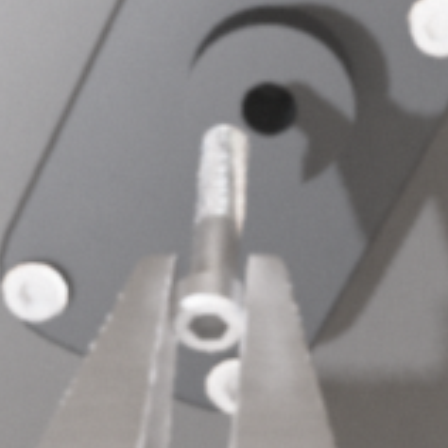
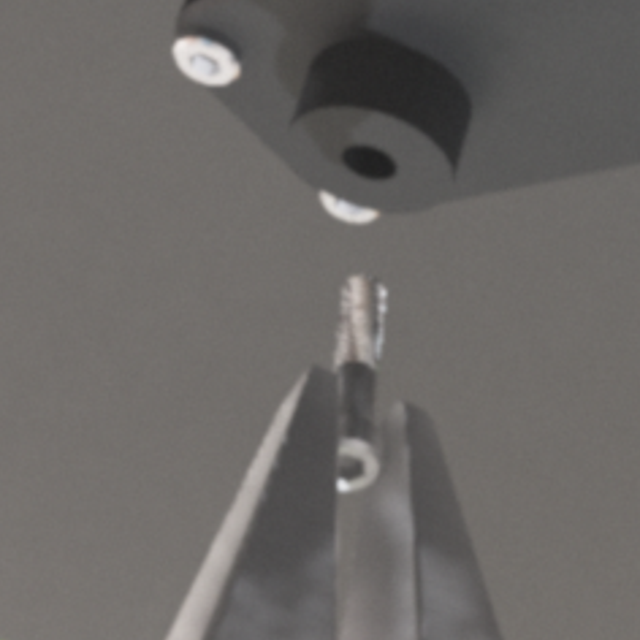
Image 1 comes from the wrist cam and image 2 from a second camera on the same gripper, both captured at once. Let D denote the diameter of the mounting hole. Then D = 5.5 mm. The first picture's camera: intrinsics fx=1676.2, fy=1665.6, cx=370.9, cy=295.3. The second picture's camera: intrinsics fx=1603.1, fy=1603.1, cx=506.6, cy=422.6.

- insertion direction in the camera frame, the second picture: [0.21, -0.87, 0.45]
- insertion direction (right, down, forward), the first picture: [-0.02, -0.39, 0.92]
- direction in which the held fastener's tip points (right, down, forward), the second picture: [0.00, -0.70, 0.71]
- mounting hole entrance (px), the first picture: (268, 109)
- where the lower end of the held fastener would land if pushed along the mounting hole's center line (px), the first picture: (234, 102)
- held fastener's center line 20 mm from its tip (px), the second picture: (348, 441)
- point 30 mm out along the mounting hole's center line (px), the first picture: (254, 216)
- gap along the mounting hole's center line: 12.8 mm
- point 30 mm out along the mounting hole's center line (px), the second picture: (286, 434)
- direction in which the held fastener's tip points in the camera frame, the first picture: [0.00, -0.70, 0.71]
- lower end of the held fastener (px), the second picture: (363, 290)
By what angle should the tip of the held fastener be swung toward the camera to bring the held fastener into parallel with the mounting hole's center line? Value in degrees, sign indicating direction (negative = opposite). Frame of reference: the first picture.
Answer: -21
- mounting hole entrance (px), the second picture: (369, 162)
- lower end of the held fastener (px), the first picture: (226, 142)
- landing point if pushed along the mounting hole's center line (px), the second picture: (396, 181)
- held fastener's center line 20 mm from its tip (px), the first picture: (210, 299)
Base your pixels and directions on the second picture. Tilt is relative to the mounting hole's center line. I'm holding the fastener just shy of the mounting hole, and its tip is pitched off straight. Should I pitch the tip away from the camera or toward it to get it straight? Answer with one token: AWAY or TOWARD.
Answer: TOWARD
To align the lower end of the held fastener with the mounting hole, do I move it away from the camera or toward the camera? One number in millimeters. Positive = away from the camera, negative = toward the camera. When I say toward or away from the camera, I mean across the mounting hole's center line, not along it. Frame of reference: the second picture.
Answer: -1.6
